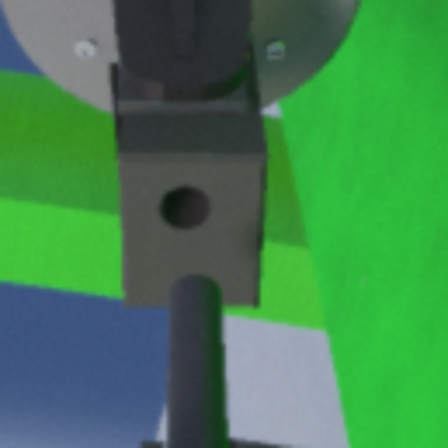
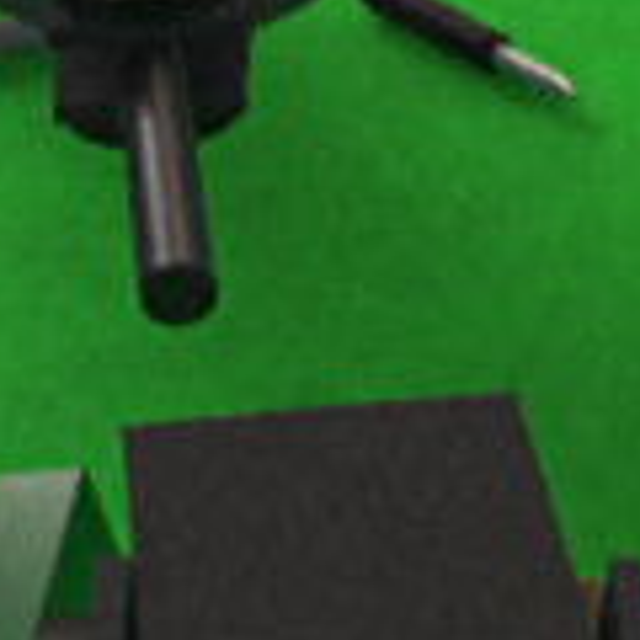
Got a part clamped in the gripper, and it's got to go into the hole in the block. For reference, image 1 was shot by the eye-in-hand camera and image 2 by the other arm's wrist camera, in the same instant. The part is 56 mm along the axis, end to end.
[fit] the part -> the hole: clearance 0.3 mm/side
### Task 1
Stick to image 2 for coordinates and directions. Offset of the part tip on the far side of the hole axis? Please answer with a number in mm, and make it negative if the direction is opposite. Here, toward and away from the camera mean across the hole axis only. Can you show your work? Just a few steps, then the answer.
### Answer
Image 2: leading end at [179, 299], hole at [252, 504]
Image 1: leading end at [195, 294], hole at [185, 209]
Let g be the gap along the axis, d the offset away from image 2's camera, and s the offset to the right in image 2
s ≈ -3.4 mm
In image 2 it looks 18.6 mm out along the axis: 0.69 g - 0.72 d - 0.01 s = 18.6
In image 1 it looks 1.2 mm across the axis (right is positive): 1.0 d - 0.09 s = 1.2
Solving: g = 27.8 mm, d = 0.9 mm
=> 0.9
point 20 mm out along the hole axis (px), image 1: [186, 282]
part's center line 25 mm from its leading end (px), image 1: [197, 418]
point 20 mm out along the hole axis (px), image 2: [226, 340]
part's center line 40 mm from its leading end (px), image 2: [150, 72]
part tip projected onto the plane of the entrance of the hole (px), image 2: [207, 519]
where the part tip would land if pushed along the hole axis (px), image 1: [193, 190]
